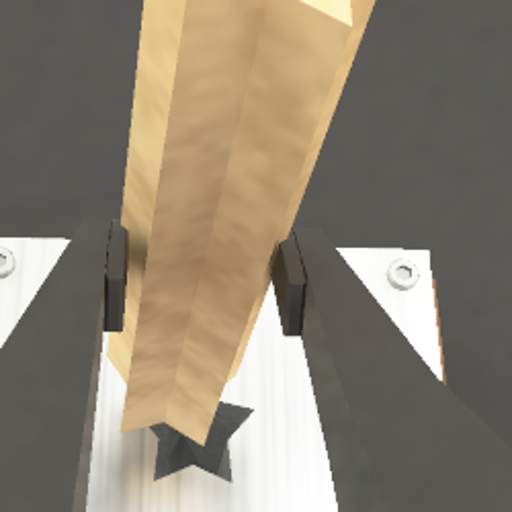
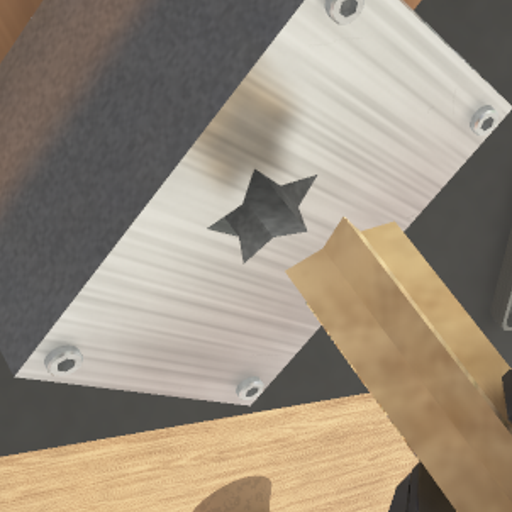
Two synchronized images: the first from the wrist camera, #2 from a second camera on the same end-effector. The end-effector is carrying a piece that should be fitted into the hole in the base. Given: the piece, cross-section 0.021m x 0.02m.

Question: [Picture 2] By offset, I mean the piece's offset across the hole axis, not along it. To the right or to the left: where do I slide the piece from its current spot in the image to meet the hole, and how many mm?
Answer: To the left, 5 mm
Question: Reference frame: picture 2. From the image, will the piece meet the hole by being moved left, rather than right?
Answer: Yes
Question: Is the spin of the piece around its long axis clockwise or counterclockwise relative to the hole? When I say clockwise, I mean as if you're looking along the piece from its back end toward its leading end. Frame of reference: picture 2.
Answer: clockwise
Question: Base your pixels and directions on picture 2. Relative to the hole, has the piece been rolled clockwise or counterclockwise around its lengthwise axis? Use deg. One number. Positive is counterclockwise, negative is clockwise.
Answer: -6
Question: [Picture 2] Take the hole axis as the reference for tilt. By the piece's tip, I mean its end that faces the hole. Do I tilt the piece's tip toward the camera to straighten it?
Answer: No.
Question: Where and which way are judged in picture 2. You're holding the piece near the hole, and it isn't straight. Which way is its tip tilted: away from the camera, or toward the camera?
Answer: toward
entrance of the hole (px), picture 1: (193, 428)
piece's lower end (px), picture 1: (168, 385)
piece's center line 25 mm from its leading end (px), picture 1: (185, 316)
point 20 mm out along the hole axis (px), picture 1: (199, 394)
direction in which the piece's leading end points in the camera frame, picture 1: [-0.11, 0.55, 0.83]
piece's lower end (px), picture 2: (340, 257)
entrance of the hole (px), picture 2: (267, 214)
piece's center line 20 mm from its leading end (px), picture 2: (407, 347)
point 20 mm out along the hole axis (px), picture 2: (326, 292)
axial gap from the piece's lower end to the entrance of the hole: 16 mm
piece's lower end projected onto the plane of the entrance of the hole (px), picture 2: (293, 198)
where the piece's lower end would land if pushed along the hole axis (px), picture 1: (166, 412)
